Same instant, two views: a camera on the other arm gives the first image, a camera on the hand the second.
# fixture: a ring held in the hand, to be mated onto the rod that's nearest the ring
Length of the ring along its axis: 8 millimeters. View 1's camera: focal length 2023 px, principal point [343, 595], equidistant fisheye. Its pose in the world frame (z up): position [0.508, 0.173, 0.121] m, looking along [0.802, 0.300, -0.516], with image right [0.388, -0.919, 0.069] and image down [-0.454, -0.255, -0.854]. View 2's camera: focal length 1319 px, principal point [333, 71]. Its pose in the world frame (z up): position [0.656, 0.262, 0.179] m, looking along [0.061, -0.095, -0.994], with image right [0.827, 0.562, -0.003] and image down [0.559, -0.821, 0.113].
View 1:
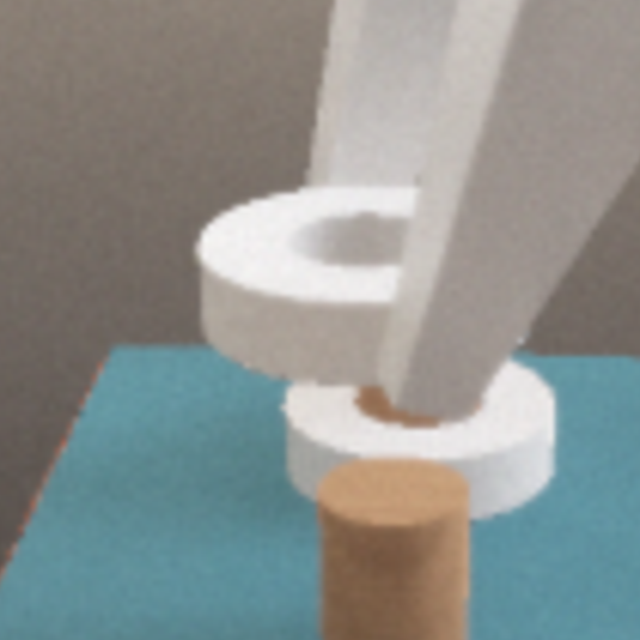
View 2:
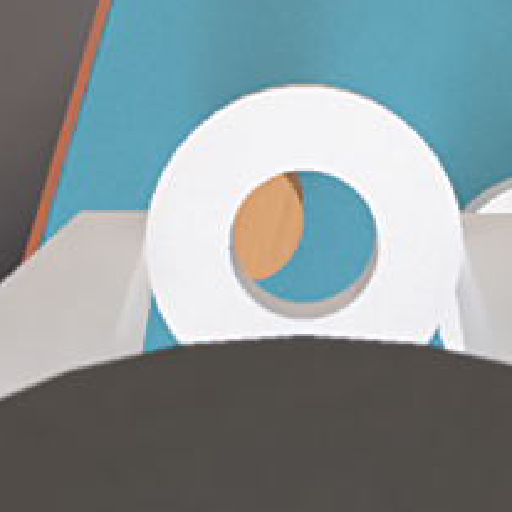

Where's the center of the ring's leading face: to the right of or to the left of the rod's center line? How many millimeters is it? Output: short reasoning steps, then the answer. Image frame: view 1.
Leading end at [366, 321], rod at [393, 489]
Gap along the axis ≈ 14.3 mm
Pushed straight on, it lands at [368, 456]
Its miss has a component of 24.6 px to the left
Scale that way ≈ 10.54 px/mm
Offset = 24.6 / 10.54 = 2.3 mm
Answer: Left, 2.3 mm
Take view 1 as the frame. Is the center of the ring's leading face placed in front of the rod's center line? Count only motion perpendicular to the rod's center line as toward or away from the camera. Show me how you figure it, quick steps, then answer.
Leading end at [366, 321], rod at [393, 489]
Gap along the axis ≈ 14.3 mm
Pushed straight on, it lands at [368, 456]
Its miss has a component of 33.1 px away from the viewer
Scale that way ≈ 4.77 px/mm
Offset = 33.1 / 4.77 = 6.9 mm
Answer: No
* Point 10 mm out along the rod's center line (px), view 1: [392, 392]
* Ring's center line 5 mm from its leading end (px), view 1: [366, 271]
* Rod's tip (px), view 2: [240, 220]
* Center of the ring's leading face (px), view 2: [304, 231]
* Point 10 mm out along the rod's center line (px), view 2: [235, 233]
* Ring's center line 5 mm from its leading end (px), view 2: [304, 239]
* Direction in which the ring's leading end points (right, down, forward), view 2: [-0.02, -0.03, 1.00]
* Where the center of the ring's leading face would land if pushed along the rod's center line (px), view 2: [304, 212]
